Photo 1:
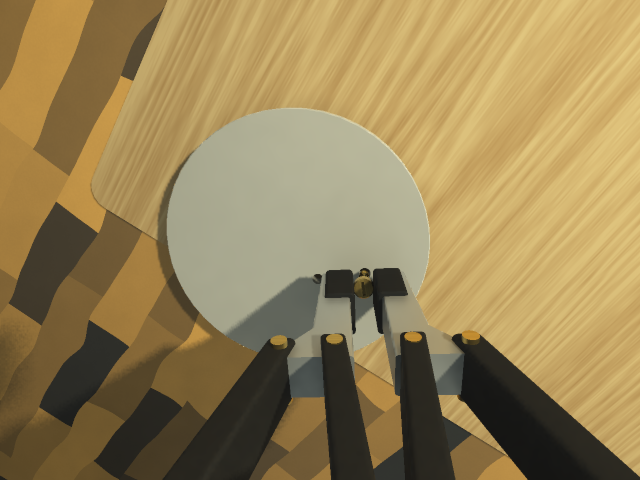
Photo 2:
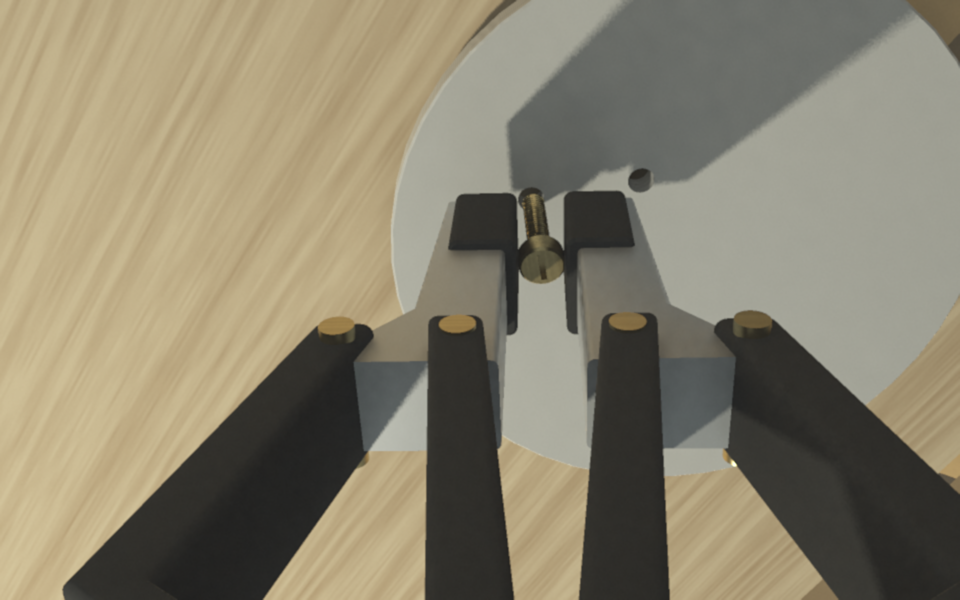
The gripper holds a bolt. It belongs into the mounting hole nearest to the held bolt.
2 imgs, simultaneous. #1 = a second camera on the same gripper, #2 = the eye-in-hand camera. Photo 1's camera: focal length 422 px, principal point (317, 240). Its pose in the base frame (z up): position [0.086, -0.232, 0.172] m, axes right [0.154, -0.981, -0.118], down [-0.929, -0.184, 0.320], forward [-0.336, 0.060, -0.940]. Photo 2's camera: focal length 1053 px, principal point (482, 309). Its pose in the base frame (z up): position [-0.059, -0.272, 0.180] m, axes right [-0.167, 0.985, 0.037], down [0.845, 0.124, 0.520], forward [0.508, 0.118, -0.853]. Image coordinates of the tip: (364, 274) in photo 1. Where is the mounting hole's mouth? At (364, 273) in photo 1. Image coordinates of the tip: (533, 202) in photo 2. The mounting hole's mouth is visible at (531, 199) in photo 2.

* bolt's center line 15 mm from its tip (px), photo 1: (363, 285)
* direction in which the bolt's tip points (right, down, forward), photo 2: [-0.04, -0.63, 0.77]
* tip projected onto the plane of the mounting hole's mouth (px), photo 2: (532, 199)
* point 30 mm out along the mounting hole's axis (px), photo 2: (546, 283)
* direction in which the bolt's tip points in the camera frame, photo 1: [0.12, -0.19, 0.97]
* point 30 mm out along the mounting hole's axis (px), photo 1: (363, 307)
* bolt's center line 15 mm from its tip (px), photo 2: (540, 252)
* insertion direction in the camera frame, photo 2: [-0.04, -0.52, 0.85]
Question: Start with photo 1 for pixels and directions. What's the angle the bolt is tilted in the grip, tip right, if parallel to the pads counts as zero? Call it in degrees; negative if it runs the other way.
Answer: +4
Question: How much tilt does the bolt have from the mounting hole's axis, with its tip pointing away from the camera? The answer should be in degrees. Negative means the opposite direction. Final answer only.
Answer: +8
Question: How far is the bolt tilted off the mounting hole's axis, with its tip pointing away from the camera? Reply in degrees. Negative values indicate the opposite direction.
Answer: +8
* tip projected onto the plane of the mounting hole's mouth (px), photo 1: (364, 273)
